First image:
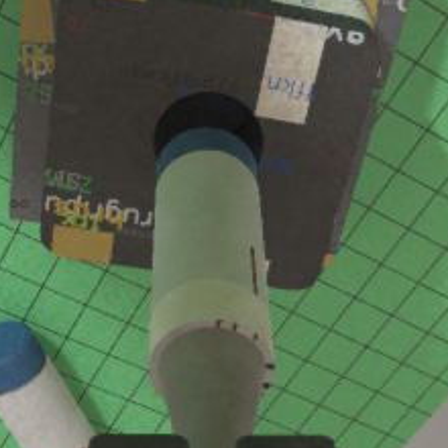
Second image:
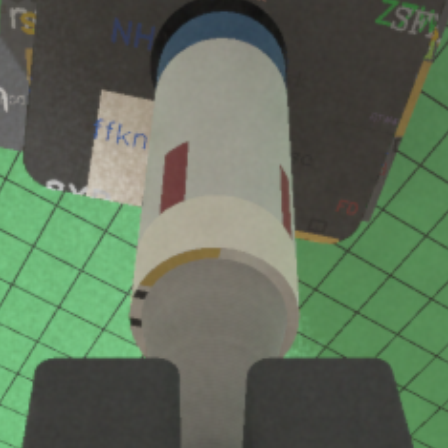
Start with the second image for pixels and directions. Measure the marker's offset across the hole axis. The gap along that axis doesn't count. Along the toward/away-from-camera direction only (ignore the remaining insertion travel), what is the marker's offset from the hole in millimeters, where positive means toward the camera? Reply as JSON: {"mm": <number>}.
{"mm": 2}
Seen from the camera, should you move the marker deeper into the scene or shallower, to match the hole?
Deeper
